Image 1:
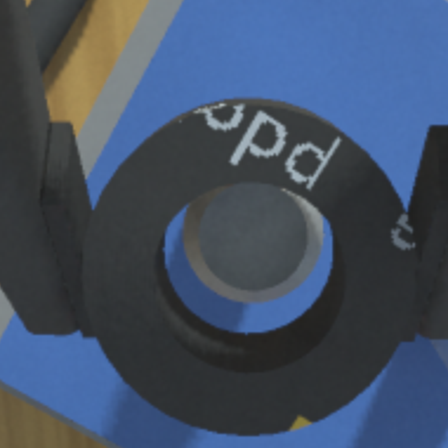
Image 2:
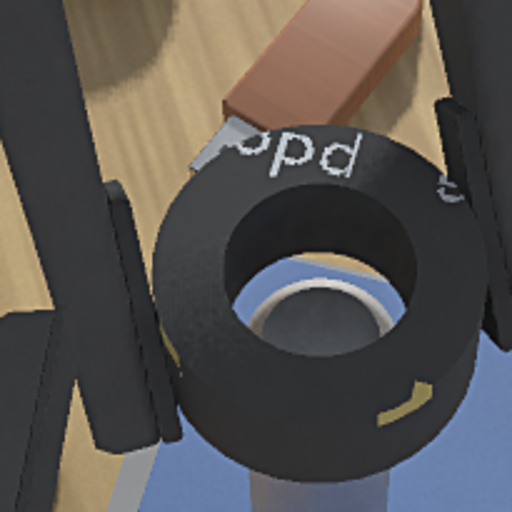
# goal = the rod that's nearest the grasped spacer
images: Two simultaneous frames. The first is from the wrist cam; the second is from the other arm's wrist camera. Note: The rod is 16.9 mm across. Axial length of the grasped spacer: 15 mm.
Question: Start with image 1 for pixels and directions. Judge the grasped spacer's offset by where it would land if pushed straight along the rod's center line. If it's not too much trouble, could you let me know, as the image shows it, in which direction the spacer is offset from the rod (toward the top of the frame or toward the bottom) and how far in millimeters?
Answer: Toward the bottom of the frame, 0.9 mm
